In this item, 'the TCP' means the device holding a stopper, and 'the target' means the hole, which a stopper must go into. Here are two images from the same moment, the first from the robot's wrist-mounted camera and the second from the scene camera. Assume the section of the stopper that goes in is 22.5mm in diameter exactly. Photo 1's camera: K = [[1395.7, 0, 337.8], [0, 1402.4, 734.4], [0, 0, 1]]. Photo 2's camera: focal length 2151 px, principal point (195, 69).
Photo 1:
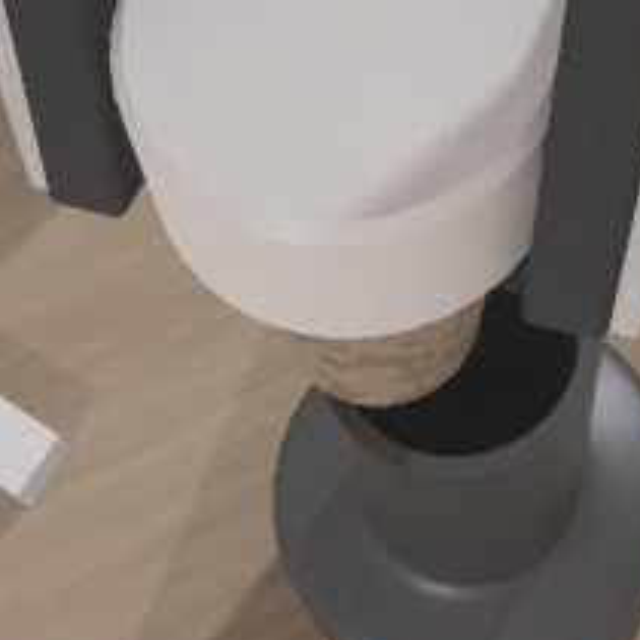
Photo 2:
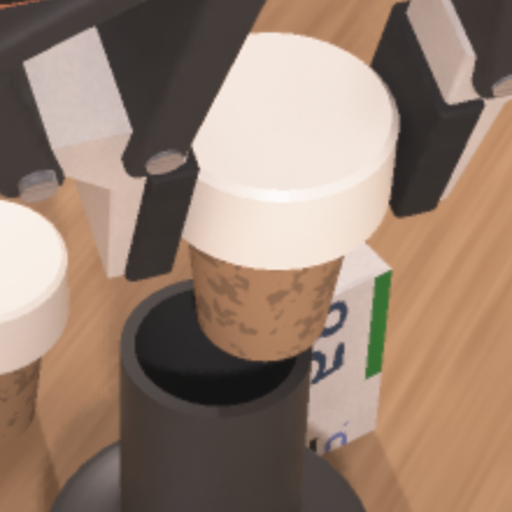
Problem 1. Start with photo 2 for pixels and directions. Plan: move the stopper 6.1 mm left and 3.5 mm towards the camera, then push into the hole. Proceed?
Not yet. Swing the stopper's top 3° away from the camera, pivoting on its lower end. Then make that move, and push it straight in.
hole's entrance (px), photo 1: (457, 340)
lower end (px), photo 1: (381, 314)
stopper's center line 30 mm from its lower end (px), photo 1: (352, 108)
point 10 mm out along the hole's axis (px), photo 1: (452, 292)
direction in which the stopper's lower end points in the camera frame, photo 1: [0.10, 0.20, 0.97]
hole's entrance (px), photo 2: (216, 344)
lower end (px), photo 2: (261, 311)
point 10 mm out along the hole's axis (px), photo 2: (218, 294)
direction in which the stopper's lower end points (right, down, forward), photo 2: [-0.03, 0.74, 0.67]
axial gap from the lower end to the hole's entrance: 3.6 mm
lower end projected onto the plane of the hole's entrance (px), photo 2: (260, 329)
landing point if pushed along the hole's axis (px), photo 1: (384, 331)
